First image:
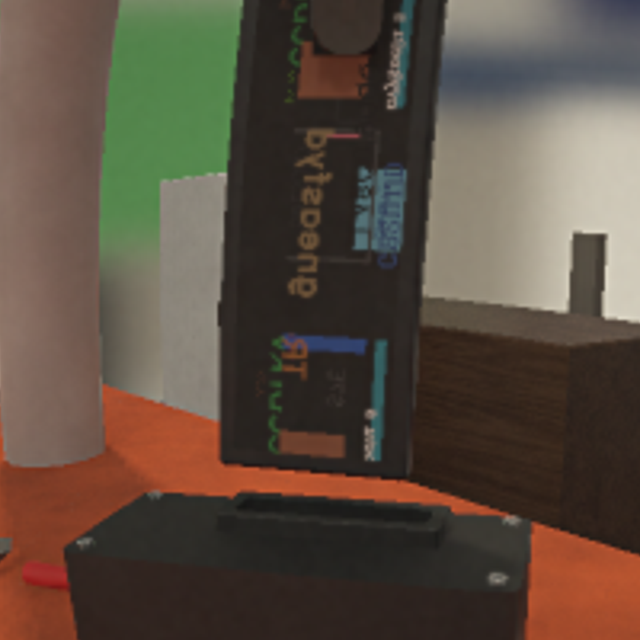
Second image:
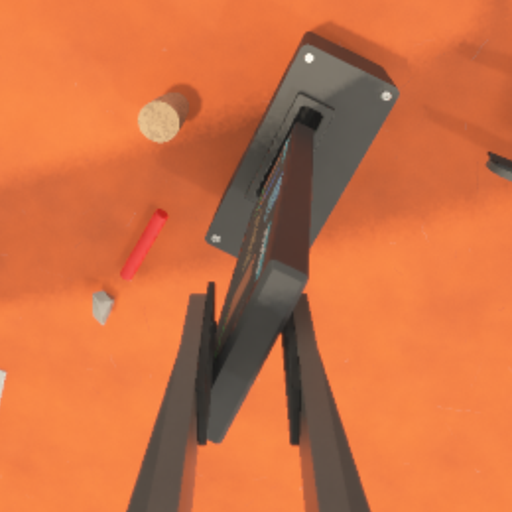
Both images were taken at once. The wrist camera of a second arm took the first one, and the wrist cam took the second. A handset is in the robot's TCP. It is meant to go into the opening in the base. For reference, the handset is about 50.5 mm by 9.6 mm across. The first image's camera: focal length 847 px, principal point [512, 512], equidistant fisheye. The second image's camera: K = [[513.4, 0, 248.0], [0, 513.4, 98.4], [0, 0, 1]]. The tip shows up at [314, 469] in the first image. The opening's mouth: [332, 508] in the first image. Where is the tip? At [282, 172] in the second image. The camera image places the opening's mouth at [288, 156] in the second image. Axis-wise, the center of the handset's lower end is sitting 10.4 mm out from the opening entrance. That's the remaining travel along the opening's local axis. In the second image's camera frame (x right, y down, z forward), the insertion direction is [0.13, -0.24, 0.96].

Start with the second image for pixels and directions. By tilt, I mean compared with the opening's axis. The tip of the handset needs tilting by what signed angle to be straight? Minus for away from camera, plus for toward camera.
+2°
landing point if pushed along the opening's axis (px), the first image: [315, 507]
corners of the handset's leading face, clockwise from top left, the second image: [297, 124], [311, 131], [267, 218], [254, 212]
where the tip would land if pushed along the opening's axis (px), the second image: [283, 164]

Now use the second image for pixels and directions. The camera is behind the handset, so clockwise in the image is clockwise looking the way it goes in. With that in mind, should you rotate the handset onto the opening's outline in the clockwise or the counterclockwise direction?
Rotate it in the clockwise direction.
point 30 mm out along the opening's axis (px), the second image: [284, 181]
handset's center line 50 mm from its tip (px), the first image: [321, 275]

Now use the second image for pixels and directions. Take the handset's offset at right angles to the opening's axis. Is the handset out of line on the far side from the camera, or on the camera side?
On the far side from the camera, 4 mm.

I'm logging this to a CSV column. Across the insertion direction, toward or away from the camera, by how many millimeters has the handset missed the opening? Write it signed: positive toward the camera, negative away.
-4
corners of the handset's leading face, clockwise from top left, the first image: [224, 464], [233, 458], [406, 474], [401, 481]
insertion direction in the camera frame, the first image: [-0.04, 0.94, 0.32]
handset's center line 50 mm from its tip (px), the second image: [272, 218]
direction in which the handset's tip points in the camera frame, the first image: [-0.08, 0.95, 0.30]

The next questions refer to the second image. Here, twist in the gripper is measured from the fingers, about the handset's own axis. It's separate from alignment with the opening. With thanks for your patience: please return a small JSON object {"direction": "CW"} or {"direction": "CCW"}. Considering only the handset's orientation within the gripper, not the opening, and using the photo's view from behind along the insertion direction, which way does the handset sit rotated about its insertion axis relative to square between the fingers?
{"direction": "CW"}

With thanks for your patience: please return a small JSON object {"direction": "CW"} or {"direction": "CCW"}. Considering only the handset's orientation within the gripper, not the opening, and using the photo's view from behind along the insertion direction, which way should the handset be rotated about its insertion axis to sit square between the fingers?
{"direction": "CCW"}
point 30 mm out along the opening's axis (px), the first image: [330, 395]

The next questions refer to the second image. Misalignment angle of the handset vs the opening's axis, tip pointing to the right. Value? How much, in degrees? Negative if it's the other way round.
1
